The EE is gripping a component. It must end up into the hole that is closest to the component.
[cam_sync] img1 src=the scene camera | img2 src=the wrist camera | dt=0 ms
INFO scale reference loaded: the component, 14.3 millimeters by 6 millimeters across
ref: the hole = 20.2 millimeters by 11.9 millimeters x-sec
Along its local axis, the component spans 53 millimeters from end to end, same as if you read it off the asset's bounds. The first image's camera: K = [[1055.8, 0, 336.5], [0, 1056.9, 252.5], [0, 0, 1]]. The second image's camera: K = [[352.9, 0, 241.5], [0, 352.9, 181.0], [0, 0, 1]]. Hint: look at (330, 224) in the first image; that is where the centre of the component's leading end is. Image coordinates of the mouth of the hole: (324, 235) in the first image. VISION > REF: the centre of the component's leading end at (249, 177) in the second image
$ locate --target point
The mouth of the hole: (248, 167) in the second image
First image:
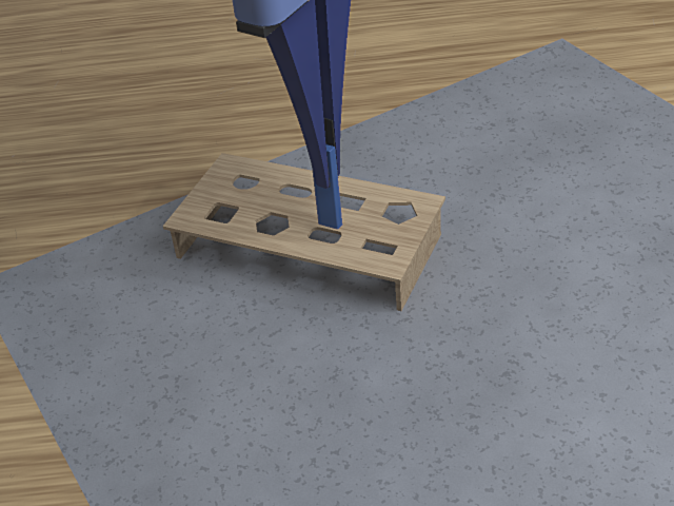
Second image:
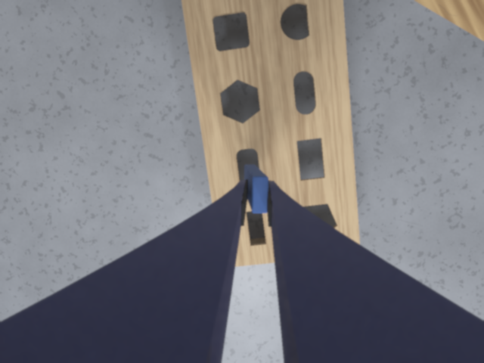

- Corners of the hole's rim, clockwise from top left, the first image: (313, 225), (343, 232), (336, 244), (305, 237)
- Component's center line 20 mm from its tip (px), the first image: (327, 196)
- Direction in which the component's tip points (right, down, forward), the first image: [0.09, 0.82, 0.56]
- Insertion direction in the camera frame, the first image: [0.08, 0.75, 0.66]
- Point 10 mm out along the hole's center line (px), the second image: (247, 170)
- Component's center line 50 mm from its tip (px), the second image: (259, 193)
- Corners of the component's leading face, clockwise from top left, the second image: (244, 164), (255, 164), (255, 191), (243, 191)
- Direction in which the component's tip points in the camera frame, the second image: [-0.05, -0.13, 0.99]
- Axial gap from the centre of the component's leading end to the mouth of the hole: 8.9 mm
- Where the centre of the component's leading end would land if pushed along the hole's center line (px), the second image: (250, 174)
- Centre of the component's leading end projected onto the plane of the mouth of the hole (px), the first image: (331, 236)
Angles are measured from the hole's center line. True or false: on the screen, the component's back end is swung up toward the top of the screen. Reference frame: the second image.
True
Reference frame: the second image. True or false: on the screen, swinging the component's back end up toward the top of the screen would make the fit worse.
True
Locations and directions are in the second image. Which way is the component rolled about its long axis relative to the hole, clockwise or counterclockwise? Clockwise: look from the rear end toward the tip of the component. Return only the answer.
Clockwise
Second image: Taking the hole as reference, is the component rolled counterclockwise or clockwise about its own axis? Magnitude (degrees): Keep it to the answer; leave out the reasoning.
Clockwise, 8.3°
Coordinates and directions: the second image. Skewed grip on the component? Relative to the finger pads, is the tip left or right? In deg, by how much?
Left, 5.7°
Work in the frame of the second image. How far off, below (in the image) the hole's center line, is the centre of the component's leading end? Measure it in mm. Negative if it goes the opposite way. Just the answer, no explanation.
+4.3
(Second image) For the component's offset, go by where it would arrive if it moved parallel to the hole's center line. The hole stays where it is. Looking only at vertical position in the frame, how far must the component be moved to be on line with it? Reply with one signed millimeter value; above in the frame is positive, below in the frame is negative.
+4.3 mm
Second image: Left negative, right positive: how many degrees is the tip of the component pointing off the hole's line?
-5.7°
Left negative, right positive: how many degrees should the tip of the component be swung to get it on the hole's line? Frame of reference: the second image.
5.7°
